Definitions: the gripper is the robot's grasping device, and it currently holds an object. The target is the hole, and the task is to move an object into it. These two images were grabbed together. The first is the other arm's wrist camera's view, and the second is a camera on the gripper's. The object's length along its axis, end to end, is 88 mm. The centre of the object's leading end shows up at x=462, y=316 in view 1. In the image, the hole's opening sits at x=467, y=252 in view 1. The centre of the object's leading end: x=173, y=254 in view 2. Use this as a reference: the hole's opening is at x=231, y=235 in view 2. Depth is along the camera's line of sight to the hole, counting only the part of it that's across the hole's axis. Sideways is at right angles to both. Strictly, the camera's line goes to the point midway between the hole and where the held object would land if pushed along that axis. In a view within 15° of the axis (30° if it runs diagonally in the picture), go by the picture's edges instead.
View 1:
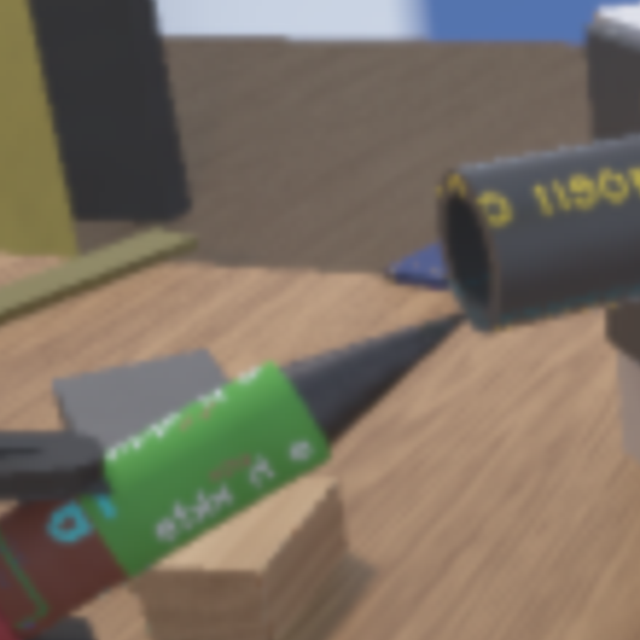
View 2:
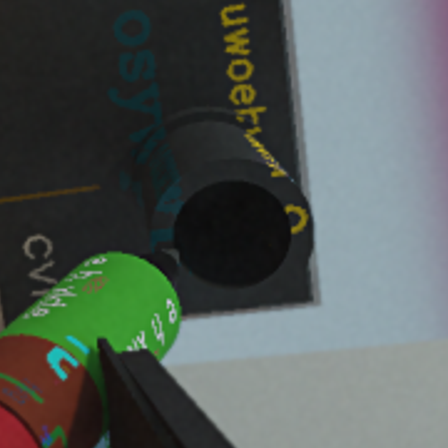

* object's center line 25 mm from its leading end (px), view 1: x=323, y=396
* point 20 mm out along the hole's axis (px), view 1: x=344, y=277
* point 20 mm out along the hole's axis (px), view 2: x=246, y=268
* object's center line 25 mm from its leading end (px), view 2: x=128, y=301
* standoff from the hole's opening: 2.5 mm
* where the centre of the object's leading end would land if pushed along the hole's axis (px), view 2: x=172, y=250
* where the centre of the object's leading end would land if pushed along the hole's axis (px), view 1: x=477, y=313

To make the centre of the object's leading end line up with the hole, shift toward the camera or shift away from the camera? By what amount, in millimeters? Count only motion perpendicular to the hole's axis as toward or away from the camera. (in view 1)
toward, 2.2 mm

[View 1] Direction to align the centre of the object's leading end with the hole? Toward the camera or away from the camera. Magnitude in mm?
toward, 2.2 mm

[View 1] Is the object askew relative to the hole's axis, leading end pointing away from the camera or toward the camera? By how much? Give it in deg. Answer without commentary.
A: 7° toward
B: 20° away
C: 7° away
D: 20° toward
A

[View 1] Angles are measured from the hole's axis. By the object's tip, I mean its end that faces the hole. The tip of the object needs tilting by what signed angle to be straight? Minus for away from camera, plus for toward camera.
-7°

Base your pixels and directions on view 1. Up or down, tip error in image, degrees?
Up 18°

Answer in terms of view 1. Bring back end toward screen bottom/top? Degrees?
Toward screen top, 18°
